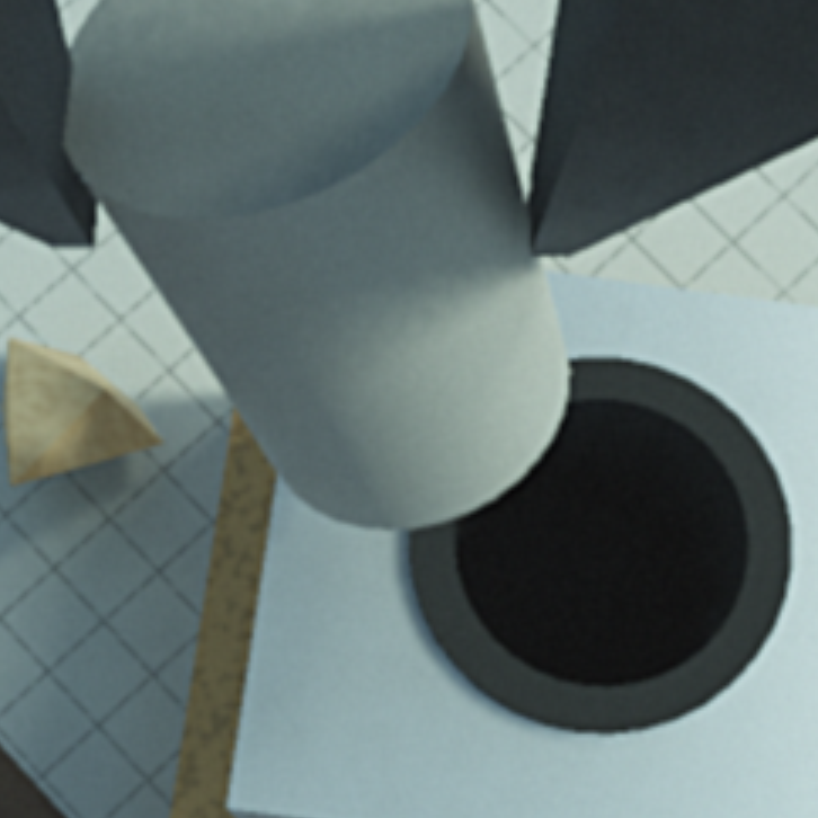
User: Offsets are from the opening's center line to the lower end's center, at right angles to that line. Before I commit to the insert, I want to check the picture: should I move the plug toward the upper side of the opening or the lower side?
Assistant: Move it toward the lower side in the picture.
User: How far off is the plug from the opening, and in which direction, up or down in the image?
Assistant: 6 mm up
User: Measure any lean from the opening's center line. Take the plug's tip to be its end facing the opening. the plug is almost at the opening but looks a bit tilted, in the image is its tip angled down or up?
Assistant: its tip is angled down.
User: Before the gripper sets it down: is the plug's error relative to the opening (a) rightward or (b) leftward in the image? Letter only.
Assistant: b
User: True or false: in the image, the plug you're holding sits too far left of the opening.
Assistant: True
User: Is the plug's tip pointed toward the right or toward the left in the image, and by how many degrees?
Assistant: Toward the right, 16°
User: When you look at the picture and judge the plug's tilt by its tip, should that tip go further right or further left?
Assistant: The tip should go further left.
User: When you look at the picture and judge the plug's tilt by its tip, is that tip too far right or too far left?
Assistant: The tip is too far right.
